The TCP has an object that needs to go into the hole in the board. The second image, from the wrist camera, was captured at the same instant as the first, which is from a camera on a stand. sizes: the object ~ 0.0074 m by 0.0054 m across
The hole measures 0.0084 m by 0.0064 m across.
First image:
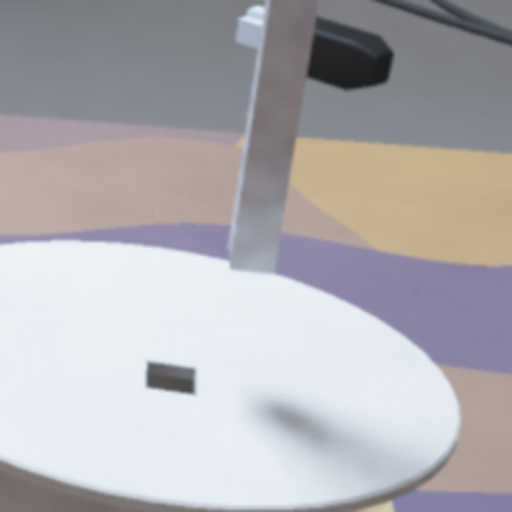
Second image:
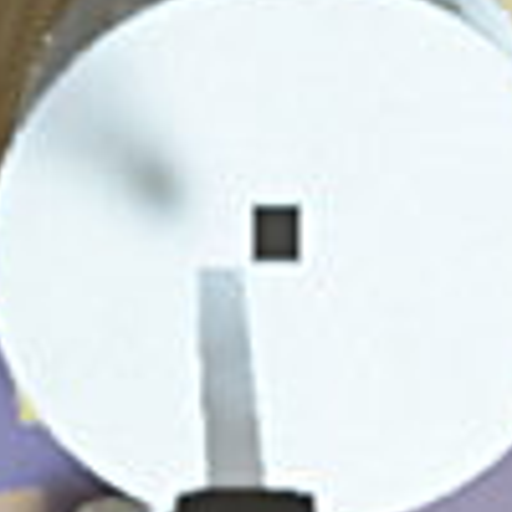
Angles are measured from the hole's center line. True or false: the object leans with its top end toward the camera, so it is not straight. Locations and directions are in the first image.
True
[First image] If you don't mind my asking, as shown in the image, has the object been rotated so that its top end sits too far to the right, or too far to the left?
Its top end sits 2° too far to the left.
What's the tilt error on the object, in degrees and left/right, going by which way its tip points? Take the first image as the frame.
2° right
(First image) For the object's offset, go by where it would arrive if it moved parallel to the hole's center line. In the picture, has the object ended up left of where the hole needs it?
No
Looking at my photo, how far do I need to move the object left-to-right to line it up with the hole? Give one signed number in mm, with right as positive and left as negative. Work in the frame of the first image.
-7 mm
